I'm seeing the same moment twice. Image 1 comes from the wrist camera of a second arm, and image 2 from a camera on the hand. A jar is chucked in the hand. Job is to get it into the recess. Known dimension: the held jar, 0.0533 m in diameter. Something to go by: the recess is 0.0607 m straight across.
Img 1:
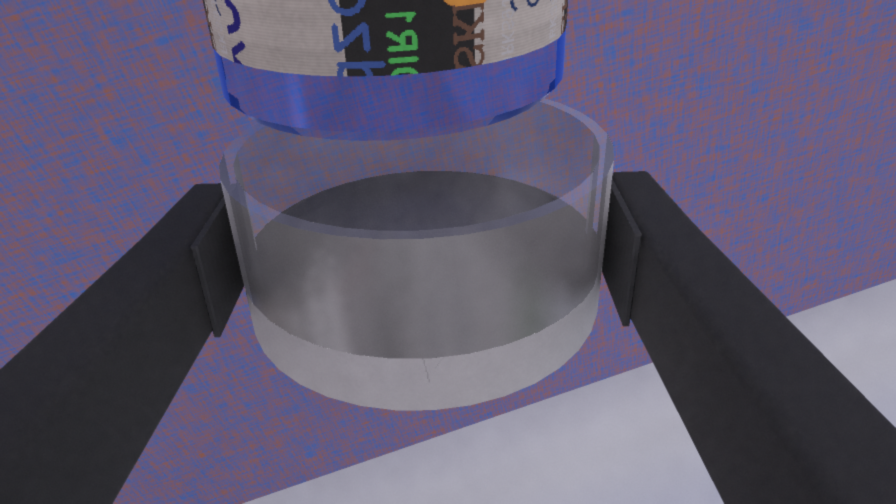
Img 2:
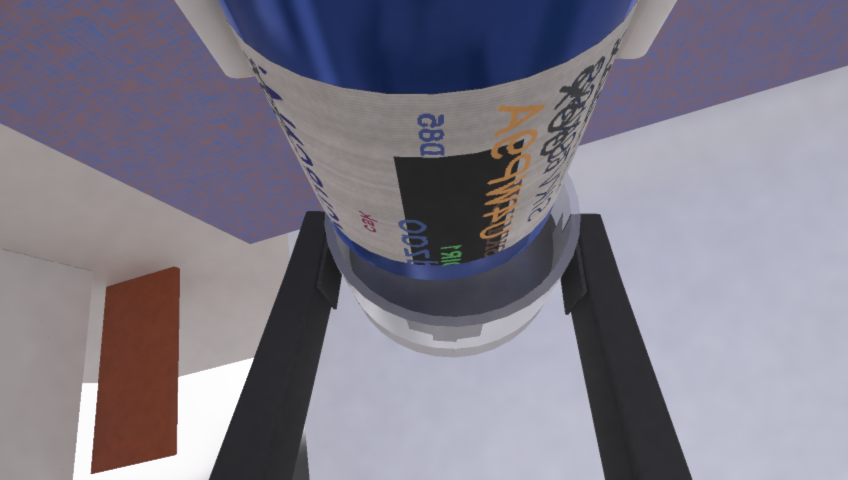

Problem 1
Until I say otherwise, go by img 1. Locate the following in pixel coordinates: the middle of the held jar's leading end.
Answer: x=395, y=82
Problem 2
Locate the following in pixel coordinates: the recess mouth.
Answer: x=417, y=143
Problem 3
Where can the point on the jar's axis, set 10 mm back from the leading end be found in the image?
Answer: x=390, y=18
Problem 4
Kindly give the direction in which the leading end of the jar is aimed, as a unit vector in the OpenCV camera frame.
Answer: [0.03, 0.85, 0.52]
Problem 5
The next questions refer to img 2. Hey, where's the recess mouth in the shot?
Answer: x=450, y=202
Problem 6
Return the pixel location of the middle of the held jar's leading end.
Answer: x=437, y=178
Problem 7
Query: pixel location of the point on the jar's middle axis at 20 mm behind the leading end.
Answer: x=435, y=114
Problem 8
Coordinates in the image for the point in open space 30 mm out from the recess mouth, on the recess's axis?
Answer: x=451, y=114
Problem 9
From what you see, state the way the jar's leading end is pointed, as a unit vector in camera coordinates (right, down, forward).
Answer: [0.05, 0.47, 0.88]
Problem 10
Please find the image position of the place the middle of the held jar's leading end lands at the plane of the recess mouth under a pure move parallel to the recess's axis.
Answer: x=438, y=203
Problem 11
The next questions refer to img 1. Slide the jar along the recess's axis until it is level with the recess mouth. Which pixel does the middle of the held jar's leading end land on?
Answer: x=399, y=144
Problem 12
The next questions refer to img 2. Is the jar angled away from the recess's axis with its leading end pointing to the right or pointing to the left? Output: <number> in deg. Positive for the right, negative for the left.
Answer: 0
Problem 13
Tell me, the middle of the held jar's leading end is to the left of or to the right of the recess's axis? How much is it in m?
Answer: Left, 0.003 m
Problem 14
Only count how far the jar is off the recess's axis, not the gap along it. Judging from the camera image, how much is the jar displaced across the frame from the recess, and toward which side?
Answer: 3 mm toward the left
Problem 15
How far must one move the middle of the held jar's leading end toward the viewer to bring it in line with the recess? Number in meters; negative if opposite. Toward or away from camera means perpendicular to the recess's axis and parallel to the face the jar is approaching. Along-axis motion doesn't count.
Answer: 0.000
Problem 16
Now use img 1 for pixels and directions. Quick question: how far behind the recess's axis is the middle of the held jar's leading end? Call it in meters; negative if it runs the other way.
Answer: 0.000
